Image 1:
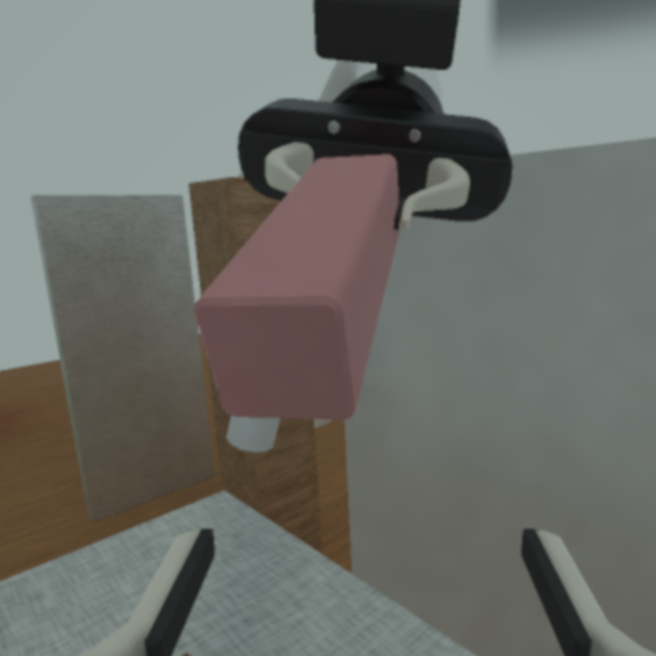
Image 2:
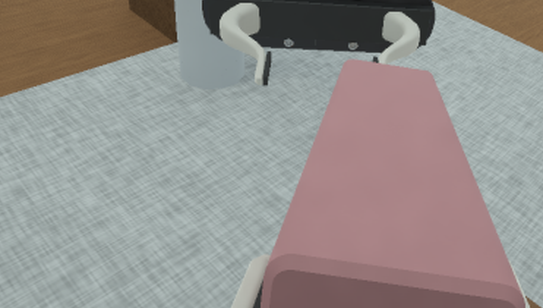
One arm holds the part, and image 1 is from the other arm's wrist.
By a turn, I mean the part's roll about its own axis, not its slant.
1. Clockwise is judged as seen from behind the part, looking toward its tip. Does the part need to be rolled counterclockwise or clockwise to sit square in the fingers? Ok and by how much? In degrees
9° counterclockwise
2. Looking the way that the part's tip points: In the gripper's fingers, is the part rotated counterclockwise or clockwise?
clockwise
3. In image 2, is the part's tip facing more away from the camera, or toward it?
away
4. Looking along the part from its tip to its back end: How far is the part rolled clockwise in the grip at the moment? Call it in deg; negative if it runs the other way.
-9
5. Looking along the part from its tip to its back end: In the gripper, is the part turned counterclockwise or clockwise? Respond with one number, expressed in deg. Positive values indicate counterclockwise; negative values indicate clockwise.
9
